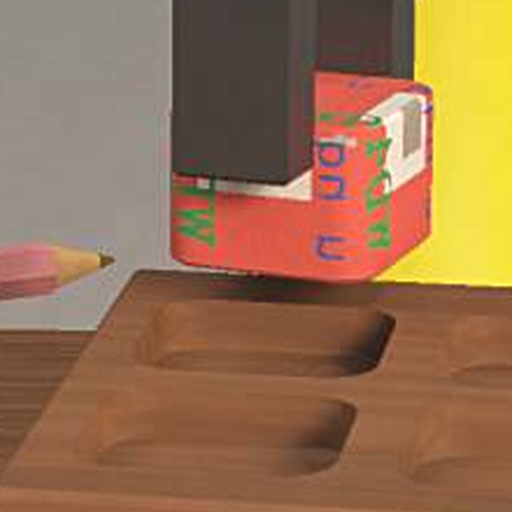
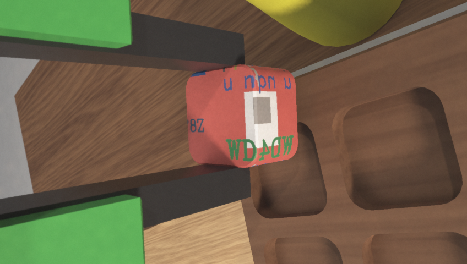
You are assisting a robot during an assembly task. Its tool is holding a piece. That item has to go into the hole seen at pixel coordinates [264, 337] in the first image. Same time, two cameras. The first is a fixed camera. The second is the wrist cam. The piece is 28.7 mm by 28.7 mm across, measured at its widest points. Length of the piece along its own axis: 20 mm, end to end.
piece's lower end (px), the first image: (301, 247)
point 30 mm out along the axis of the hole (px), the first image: (266, 105)
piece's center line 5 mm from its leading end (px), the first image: (301, 210)
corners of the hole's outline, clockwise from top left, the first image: (164, 297), (402, 309), (372, 381), (120, 367)
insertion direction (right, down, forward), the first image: [0.02, 0.96, 0.27]
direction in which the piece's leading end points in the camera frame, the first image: [0.02, 0.96, 0.27]
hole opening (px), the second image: (281, 171)
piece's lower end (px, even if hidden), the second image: (261, 115)
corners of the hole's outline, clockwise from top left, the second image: (239, 137), (309, 116), (331, 213), (256, 219)
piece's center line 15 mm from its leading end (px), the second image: (229, 116)
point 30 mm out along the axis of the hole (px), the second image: (218, 186)
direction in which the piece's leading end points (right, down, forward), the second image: [0.68, -0.06, 0.73]
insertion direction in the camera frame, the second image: [0.68, -0.06, 0.73]
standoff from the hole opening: 6.4 mm
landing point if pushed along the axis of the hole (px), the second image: (272, 114)
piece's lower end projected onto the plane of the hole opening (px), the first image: (300, 295)
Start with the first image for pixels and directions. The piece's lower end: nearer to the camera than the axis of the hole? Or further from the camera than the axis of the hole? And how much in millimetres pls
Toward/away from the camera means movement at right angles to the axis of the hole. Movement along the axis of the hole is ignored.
19.2 mm further
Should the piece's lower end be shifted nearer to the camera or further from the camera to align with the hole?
nearer
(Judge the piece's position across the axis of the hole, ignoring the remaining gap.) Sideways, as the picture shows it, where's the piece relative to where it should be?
Too far right
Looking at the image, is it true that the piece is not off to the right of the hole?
No
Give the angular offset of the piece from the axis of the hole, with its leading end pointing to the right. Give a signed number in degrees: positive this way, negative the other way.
0
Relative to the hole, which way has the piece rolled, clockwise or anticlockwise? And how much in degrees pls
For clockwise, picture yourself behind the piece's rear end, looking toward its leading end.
12 deg clockwise
